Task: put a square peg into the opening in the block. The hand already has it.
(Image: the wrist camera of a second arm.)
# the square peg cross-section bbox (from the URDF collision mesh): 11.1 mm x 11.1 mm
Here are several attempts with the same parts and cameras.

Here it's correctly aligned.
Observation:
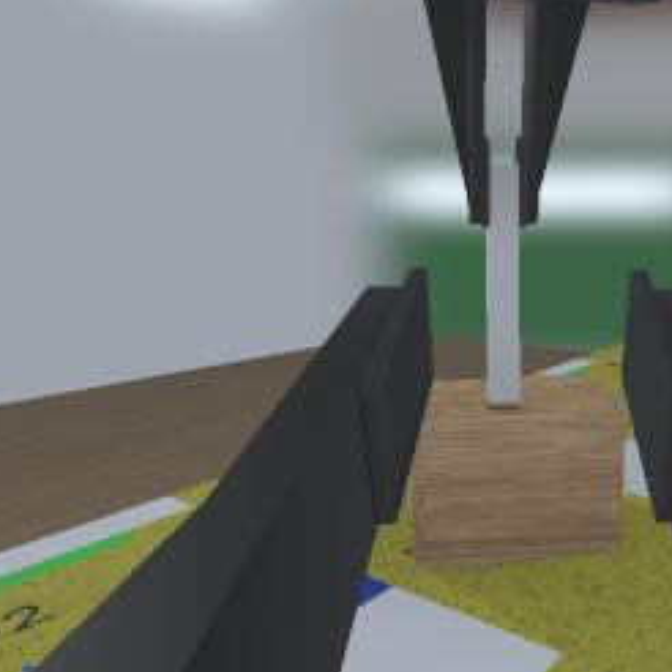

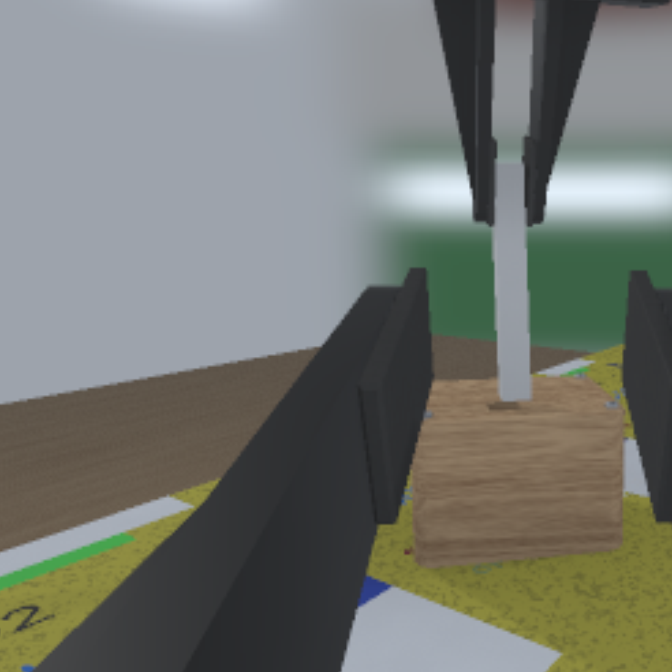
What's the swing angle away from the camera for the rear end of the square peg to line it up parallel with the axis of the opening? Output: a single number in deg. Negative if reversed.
0
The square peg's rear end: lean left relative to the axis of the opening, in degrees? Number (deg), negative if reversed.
2
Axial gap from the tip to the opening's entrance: 3.2 mm

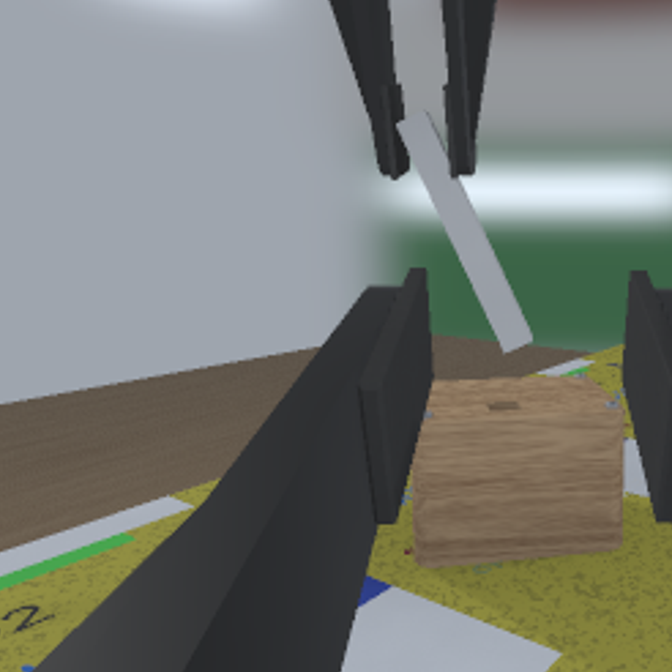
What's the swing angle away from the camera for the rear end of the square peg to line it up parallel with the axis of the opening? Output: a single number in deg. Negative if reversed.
3
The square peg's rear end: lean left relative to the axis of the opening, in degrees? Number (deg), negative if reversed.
24
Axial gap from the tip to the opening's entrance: 25.4 mm

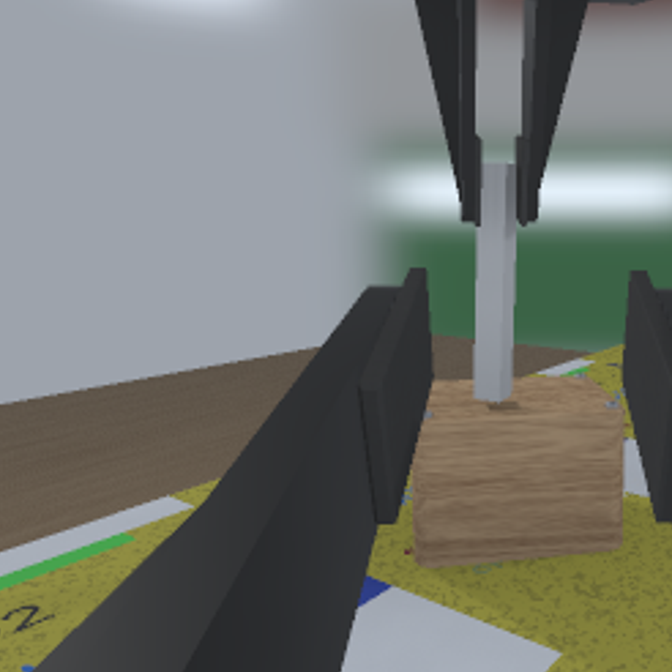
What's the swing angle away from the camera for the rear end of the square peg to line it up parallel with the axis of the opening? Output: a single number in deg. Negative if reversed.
2
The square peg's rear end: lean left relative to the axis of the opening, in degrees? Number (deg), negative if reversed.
-2
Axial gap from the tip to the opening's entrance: 3.2 mm

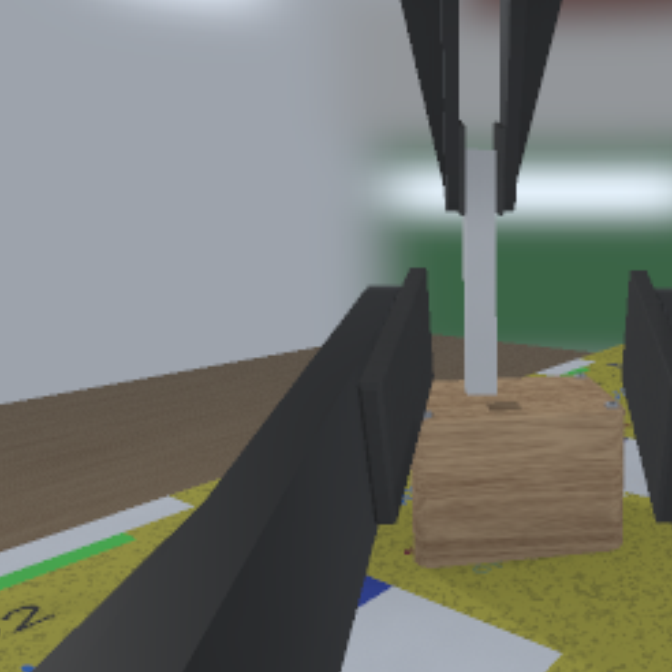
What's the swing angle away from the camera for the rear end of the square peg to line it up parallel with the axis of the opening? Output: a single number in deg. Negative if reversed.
0
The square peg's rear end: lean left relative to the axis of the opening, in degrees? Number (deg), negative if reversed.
0
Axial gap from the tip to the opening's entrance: 7.1 mm

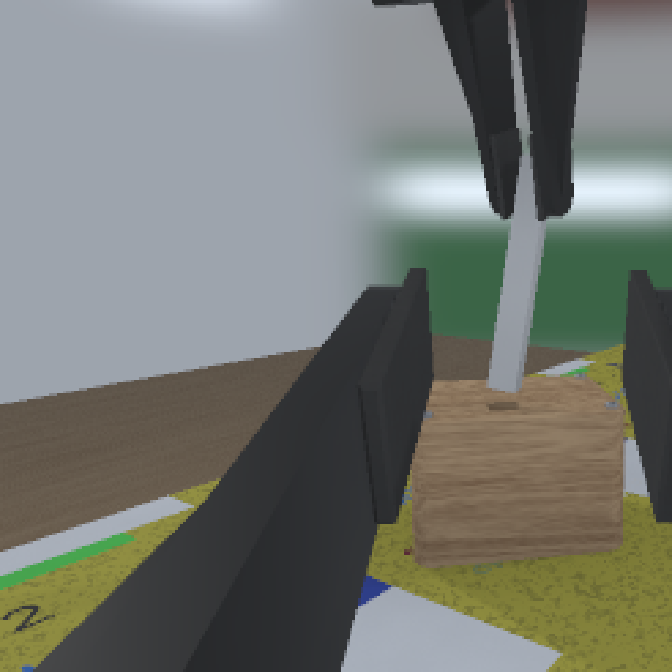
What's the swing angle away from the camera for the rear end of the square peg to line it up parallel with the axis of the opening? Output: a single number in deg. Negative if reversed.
-1
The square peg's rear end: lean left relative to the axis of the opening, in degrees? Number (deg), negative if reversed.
-9
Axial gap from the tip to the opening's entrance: 6.8 mm
